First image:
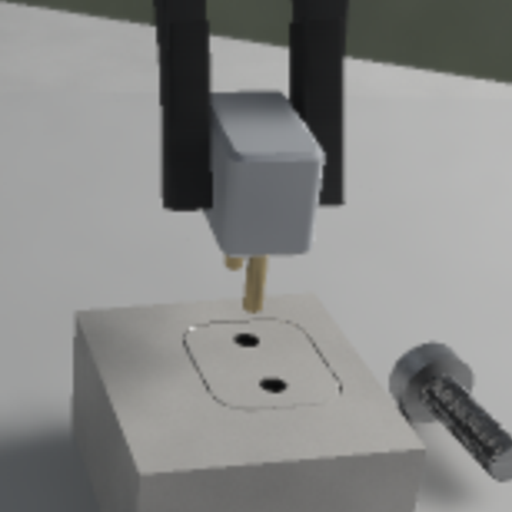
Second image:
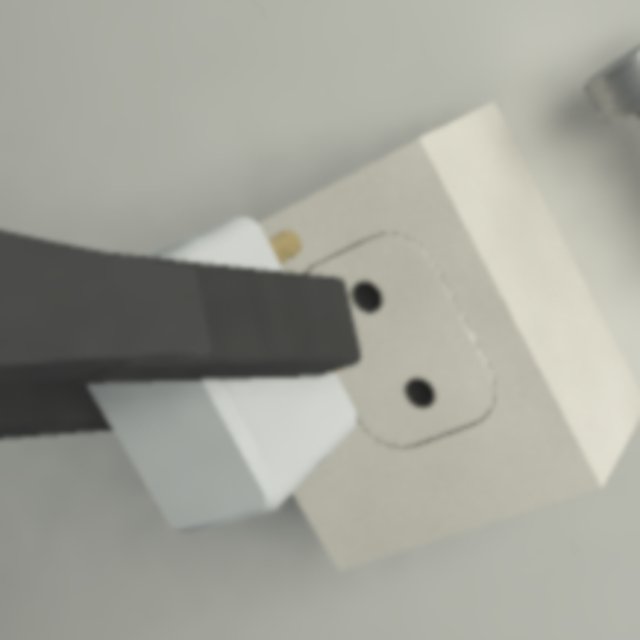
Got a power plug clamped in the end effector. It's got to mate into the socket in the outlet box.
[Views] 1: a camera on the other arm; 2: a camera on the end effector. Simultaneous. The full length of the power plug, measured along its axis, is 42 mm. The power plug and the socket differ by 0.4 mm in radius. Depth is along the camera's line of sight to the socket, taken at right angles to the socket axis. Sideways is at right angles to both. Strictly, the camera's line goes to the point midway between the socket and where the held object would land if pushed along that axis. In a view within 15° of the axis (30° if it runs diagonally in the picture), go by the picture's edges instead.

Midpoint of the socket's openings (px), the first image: (259, 362)
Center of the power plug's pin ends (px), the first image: (242, 287)
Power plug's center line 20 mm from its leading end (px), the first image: (250, 210)
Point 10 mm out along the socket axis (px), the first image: (263, 323)
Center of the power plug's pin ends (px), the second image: (318, 295)
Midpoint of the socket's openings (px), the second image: (393, 345)
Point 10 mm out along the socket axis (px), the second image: (367, 368)
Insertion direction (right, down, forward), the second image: [0.31, -0.38, 0.87]
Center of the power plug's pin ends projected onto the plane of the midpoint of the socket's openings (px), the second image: (351, 273)
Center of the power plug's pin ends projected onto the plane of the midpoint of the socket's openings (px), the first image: (238, 330)

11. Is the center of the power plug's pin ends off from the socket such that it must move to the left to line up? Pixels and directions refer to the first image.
No

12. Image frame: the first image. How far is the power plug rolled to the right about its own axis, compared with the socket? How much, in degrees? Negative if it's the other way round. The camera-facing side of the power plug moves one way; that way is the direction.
-4

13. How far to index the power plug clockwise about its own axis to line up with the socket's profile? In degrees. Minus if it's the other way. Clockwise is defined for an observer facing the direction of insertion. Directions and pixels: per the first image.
-4

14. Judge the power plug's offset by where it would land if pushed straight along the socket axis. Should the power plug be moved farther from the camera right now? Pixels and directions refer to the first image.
No

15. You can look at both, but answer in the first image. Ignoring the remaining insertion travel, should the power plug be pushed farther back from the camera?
No.

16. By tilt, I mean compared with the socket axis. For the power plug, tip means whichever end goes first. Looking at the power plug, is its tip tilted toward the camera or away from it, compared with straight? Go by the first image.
away

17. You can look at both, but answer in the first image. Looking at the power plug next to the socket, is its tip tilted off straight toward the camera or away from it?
Its tip is tilted off away from the camera.

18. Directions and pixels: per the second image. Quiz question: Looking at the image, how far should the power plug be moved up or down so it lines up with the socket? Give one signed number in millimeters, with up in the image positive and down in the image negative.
-14 mm

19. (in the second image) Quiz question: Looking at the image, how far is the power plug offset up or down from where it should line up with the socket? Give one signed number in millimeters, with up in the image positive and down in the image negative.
+14 mm

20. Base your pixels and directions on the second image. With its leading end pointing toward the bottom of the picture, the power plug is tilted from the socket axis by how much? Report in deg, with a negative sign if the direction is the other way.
-2

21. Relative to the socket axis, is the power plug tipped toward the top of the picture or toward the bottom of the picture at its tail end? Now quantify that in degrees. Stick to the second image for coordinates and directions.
2° down
